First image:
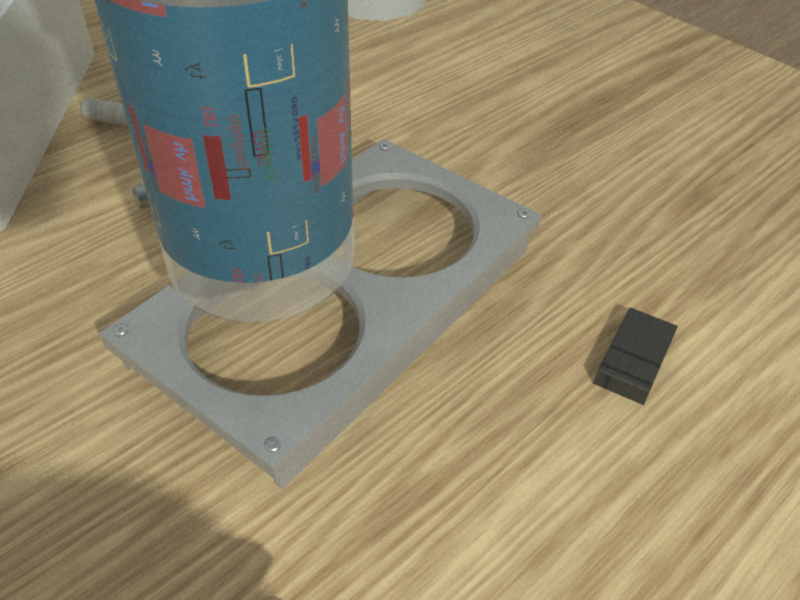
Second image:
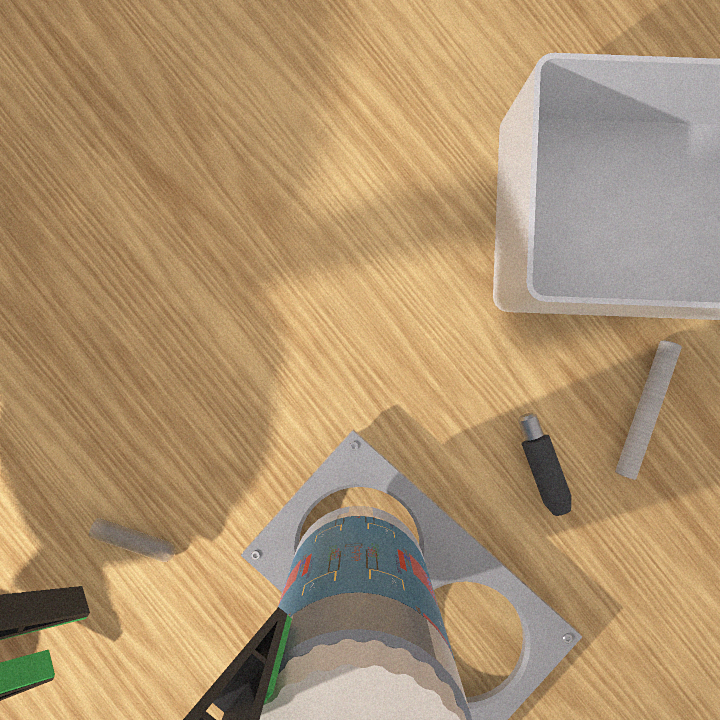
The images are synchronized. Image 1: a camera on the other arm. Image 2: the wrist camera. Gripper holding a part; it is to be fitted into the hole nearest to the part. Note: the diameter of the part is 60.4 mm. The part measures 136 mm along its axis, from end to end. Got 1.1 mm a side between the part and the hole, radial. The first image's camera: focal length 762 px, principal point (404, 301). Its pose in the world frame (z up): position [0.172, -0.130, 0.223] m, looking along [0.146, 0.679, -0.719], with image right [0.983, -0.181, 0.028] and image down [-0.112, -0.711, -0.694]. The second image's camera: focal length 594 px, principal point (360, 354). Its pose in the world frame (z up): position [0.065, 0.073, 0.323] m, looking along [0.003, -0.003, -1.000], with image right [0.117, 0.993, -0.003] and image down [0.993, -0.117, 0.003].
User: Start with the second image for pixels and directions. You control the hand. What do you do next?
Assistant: It's lined up and straight, so push it straight in.
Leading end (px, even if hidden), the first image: (262, 258)
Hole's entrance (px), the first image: (272, 321)
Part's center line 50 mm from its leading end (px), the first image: (244, 128)
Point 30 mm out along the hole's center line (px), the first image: (264, 260)
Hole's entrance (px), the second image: (359, 548)
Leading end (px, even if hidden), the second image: (358, 570)
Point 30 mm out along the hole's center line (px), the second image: (358, 570)
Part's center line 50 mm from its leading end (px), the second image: (358, 619)
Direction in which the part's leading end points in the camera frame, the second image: [0.00, 0.00, 1.00]
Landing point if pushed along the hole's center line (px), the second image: (359, 548)
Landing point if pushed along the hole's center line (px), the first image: (271, 321)
